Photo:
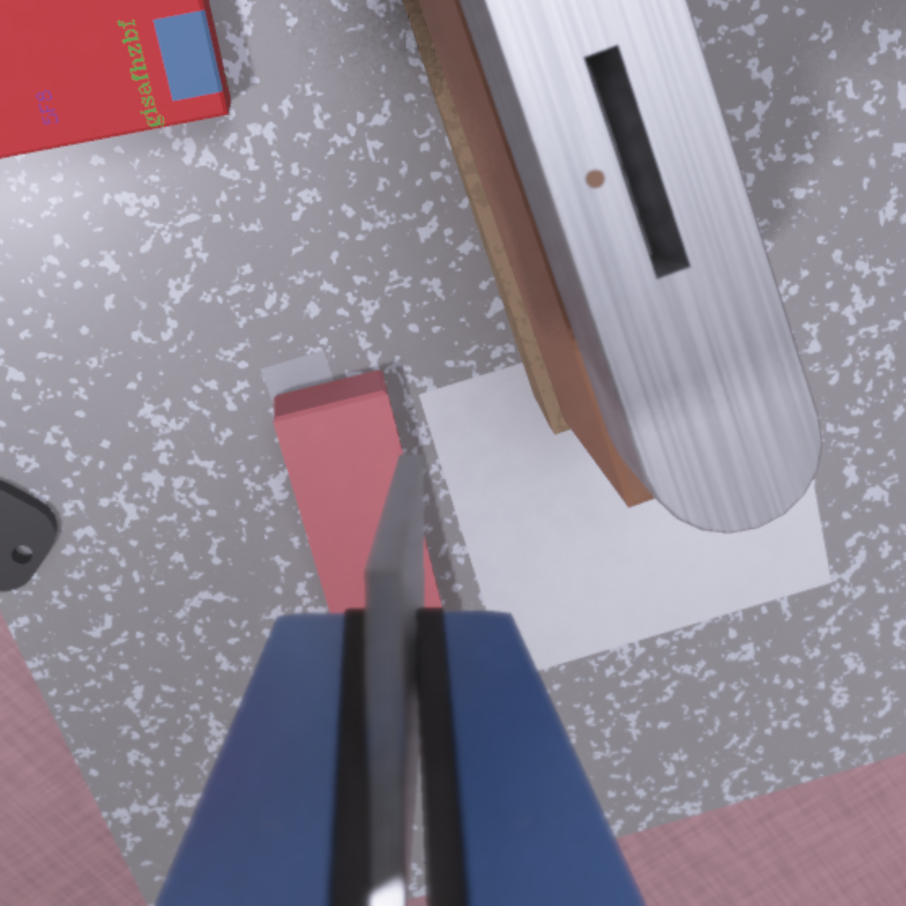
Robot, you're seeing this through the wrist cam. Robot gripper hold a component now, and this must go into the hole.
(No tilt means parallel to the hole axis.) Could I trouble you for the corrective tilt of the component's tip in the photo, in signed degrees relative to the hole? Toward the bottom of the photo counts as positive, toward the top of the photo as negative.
-4°
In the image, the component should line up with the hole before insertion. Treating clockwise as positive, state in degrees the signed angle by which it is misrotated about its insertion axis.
+19°
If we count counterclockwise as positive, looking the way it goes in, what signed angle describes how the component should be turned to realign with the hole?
19°
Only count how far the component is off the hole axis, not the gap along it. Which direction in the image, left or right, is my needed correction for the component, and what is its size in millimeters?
Right, 23.8 mm
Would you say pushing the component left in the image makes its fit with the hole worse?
Yes
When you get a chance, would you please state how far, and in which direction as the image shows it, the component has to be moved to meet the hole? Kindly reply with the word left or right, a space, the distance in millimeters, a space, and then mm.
right 23.8 mm
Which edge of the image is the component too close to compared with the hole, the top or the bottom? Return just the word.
bottom
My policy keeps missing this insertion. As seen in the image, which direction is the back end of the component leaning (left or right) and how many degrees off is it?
Left, 4 degrees
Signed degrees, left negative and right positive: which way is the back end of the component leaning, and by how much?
-4°
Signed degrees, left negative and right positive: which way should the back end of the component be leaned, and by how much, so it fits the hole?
+4°
